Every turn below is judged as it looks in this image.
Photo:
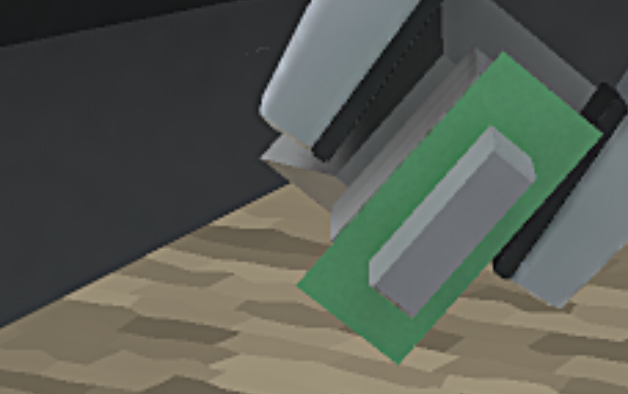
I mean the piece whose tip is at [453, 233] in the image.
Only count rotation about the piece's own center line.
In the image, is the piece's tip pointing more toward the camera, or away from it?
toward
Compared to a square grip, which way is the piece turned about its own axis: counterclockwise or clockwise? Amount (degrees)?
6° clockwise
